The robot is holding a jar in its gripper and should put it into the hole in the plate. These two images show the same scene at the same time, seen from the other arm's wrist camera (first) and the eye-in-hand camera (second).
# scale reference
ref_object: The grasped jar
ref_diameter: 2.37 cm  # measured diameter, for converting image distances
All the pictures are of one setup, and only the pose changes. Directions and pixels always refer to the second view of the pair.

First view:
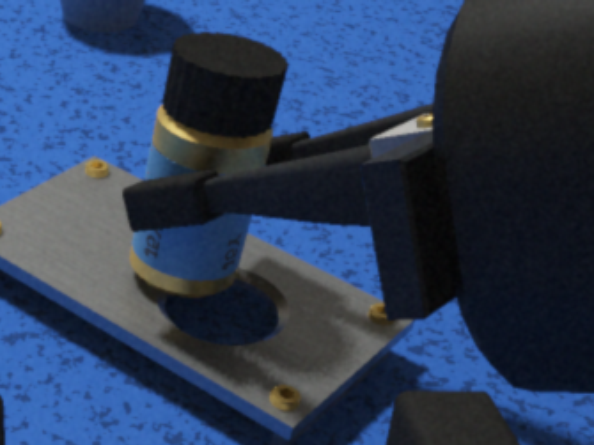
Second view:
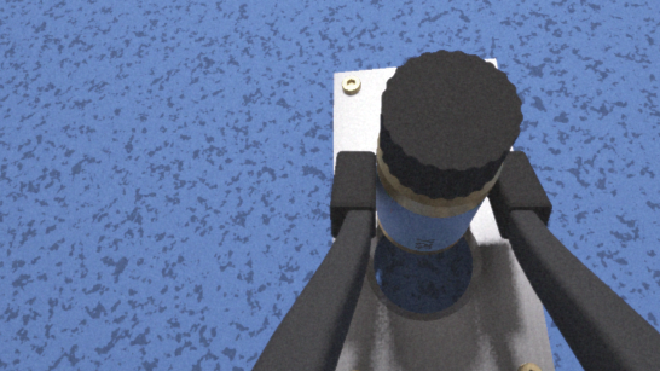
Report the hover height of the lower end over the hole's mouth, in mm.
1.1 mm

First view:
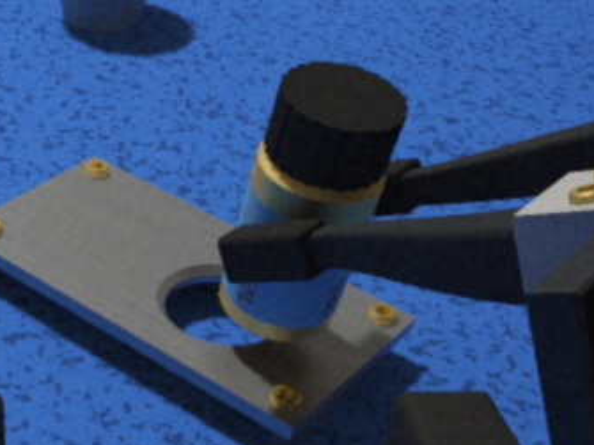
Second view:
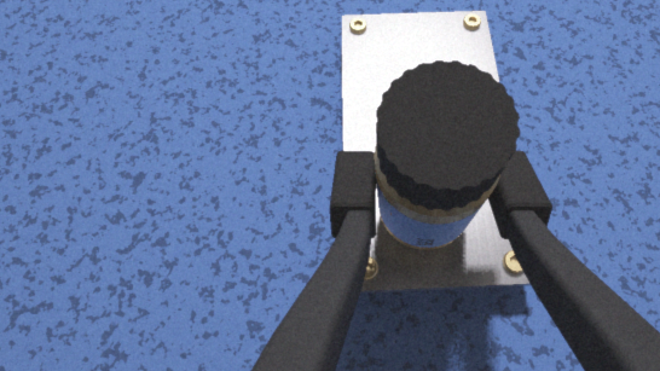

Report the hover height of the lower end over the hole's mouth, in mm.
6.4 mm

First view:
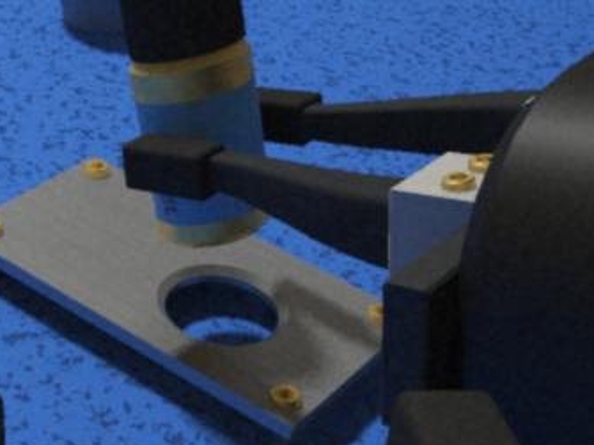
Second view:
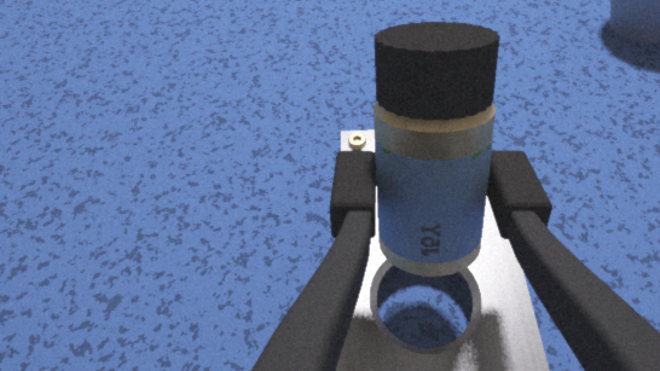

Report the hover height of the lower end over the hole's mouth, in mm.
16.4 mm
